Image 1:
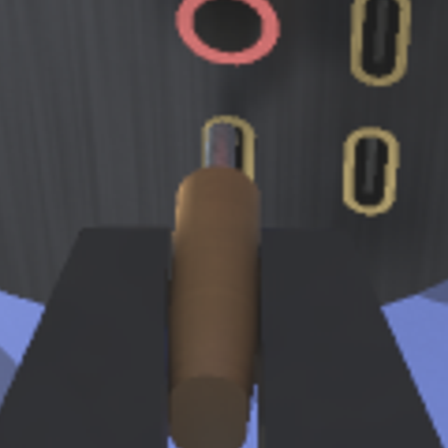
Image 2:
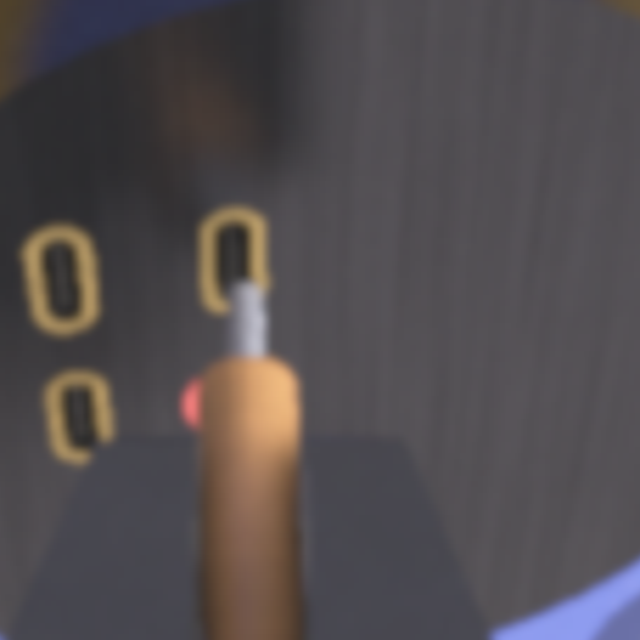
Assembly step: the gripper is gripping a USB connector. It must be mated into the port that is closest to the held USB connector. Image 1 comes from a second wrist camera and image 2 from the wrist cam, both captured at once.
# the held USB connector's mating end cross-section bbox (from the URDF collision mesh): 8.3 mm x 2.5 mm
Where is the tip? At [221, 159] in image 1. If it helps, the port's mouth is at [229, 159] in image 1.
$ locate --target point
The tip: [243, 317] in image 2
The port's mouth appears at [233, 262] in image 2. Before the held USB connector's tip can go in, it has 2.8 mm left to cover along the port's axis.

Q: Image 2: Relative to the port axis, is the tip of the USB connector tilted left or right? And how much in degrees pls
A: Right, 6.6°
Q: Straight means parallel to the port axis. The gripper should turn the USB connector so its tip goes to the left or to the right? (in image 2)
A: So the tip goes to the left.
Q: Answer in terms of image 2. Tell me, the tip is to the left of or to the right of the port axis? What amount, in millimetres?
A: 0.0 mm
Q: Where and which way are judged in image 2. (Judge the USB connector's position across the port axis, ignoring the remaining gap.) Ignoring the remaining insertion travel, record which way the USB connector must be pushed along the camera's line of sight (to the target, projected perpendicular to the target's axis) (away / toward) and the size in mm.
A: Toward, 2.7 mm
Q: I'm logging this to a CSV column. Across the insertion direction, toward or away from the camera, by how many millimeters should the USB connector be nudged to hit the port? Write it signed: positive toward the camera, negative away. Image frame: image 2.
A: 2.7
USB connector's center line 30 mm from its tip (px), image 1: [208, 417]
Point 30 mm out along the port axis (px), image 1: [176, 431]
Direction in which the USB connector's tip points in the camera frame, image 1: [0.04, -0.68, 0.73]
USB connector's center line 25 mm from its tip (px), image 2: [252, 626]
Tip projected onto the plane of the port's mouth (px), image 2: [238, 288]
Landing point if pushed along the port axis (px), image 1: [225, 136]
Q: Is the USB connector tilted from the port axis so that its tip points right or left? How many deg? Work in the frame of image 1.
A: Left, 5.2°
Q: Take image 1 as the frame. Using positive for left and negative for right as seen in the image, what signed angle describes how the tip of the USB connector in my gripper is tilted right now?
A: 5.2°
